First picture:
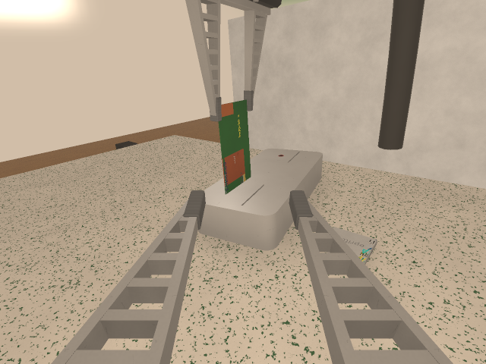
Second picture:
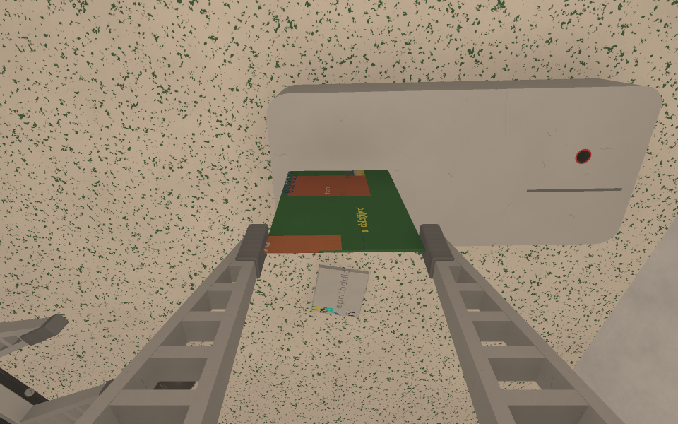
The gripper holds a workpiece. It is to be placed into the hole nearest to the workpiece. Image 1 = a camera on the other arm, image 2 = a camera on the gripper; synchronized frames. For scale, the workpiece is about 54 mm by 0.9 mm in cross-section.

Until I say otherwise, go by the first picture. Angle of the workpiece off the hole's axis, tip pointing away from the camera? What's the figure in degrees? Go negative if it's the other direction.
-2
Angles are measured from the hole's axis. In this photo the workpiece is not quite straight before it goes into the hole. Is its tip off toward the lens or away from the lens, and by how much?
Toward the lens, 2°
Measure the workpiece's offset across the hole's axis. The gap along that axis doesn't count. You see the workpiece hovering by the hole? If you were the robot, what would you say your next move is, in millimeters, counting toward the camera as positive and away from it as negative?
+7.8 mm
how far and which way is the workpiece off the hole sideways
15.1 mm left
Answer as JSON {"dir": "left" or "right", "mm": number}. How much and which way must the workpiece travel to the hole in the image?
{"dir": "right", "mm": 15.1}
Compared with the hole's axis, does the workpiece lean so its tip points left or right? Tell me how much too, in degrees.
0°
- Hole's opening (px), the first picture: (253, 194)
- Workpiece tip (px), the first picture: (239, 185)
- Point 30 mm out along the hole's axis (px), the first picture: (252, 167)
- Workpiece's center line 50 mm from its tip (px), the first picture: (235, 139)
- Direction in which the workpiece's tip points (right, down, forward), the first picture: [0.07, 0.93, 0.36]
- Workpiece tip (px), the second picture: (338, 171)
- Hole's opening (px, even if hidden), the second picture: (339, 194)
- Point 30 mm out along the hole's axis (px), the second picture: (339, 216)
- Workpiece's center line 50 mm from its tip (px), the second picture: (341, 208)
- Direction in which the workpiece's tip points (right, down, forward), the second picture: [-0.02, -0.41, 0.91]
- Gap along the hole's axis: 8.2 mm
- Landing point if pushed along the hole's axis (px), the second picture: (338, 166)
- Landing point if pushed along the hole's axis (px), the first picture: (239, 191)
